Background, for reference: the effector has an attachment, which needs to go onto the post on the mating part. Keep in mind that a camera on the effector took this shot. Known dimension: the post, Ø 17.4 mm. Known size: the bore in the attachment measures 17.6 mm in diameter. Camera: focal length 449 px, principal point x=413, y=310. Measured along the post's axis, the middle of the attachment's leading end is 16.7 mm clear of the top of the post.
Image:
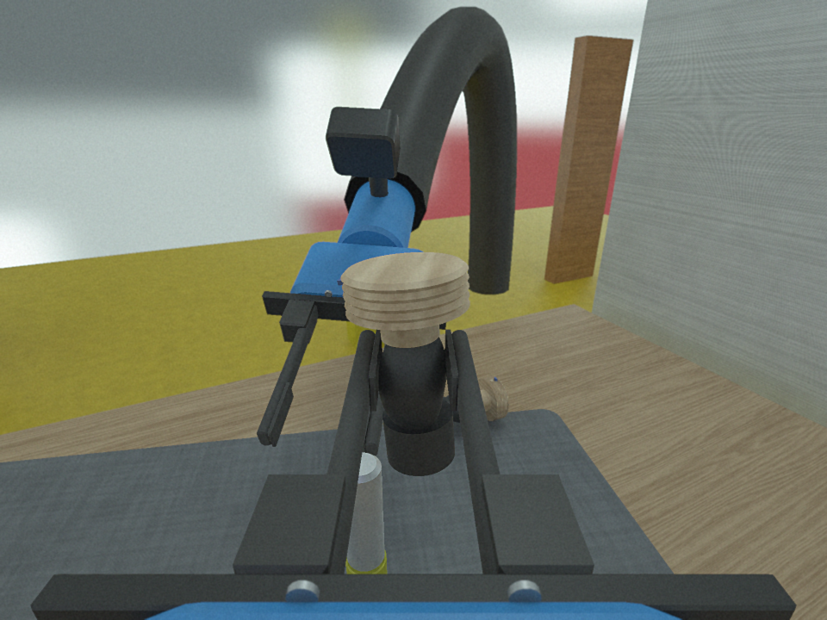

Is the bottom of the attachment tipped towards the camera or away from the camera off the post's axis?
Towards
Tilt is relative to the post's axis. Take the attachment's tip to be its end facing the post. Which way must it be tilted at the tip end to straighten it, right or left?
left
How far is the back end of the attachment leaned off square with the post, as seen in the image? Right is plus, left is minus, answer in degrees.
-4°
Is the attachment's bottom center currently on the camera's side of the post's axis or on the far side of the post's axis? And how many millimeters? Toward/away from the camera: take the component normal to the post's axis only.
Camera's side, 14.2 mm
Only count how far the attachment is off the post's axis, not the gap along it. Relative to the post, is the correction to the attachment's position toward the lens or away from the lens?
Away from the lens
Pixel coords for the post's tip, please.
x=360, y=463
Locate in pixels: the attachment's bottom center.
x=421, y=453
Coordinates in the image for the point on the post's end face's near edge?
x=359, y=475
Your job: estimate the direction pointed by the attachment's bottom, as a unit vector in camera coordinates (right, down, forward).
[0.08, 0.94, 0.34]
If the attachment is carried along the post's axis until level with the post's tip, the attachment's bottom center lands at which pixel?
x=420, y=487
